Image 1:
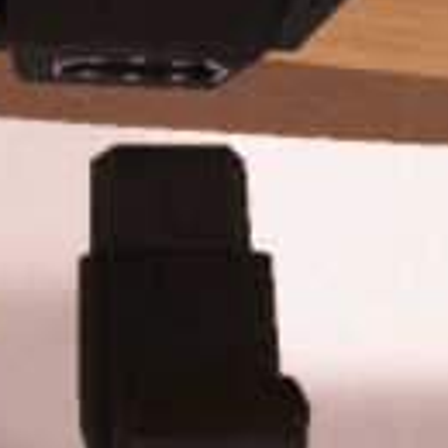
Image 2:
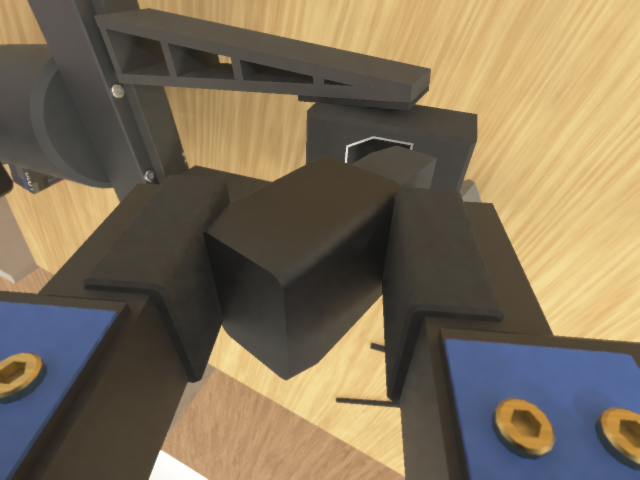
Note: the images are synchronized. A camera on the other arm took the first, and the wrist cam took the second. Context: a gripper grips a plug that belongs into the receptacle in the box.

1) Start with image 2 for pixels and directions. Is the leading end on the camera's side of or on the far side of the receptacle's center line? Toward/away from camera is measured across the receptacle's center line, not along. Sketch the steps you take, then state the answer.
Image 2: leading end at (395, 195), receptacle at (373, 180)
Image 1: leading end at (168, 162), receptacle at (141, 69)
Let g be the gap along the axis, d the offset away from image 2's camera, and s the offset to the right in image 2
s ≈ 6.4 mm
In image 2 it looks 0.9 mm out along the axis: 0.51 g + 0.86 d - 0.05 s = 0.9
In image 1 it looks 13.8 mm out along the axis: 0.99 g - 0.04 d + 0.14 s = 13.8
Solving: g = 12.8 mm, d = -6.2 mm
Answer: Camera's side

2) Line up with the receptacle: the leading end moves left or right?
Left

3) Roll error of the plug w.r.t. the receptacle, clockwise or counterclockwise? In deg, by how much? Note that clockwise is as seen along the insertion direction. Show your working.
Across its leading end, its midline runs from (367, 184) to (425, 206)
Matched to the receptacle, that would run from (368, 183) to (425, 208)
So it's rolled about 2° counterclockwise
Answer: Counterclockwise, 2°

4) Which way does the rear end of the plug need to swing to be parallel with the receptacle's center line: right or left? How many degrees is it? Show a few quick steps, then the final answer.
Leading end at (395, 195)
30 mm back along its center line: (310, 261)
If it were straight, that would be at (364, 286)
The difference has a component of 60.2 px left
At about 5.85 px/mm, that's 60.2 / 5.85 = 10.3 mm
Its rear end leans asin(10.3 / 30) = 20° that way, so its leading end points right
Answer: Right, 20°

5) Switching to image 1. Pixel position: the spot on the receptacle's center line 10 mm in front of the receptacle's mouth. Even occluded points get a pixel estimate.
(139, 139)

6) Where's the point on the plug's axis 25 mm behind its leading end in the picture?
(173, 327)

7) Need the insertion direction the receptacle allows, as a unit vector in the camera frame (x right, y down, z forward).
[0.02, -0.99, 0.14]

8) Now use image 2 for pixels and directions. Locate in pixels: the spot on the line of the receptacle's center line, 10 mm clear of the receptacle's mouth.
(364, 200)

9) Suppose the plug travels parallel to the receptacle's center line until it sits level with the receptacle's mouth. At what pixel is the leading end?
(404, 169)

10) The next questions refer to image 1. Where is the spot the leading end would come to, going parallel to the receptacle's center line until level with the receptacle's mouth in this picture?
(169, 77)

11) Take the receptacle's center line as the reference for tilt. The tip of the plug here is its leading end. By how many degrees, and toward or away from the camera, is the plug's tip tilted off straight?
20 degrees, away from the camera.

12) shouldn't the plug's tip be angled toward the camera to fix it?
yes

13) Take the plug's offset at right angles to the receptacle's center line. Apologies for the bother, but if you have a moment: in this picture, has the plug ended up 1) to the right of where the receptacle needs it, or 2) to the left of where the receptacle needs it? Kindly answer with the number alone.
1

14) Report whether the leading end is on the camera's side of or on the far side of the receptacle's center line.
Far side
